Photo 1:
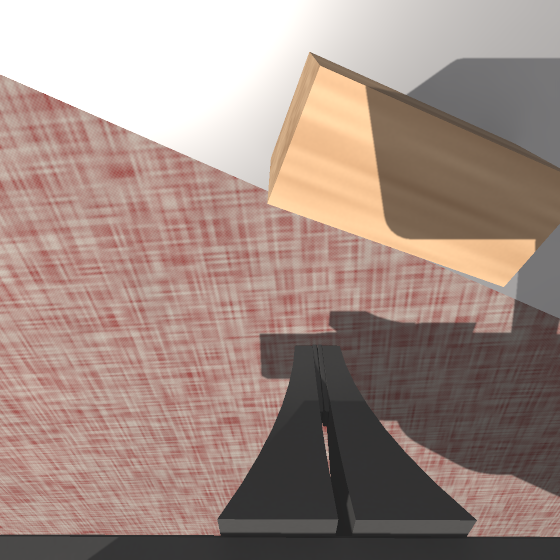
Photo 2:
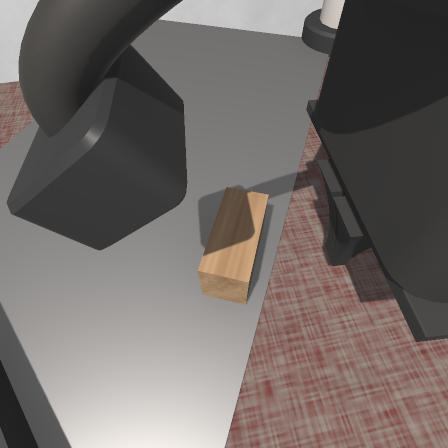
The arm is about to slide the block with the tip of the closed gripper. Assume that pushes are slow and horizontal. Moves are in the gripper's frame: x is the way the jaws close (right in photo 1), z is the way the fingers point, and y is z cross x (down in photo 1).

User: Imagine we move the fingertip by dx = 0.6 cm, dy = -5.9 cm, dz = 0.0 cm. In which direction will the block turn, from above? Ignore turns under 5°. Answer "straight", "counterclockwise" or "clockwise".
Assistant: clockwise

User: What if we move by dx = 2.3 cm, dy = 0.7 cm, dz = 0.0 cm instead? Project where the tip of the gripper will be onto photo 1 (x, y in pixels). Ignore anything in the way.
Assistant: (392, 370)

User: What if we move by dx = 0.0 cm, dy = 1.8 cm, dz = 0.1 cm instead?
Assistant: (313, 390)
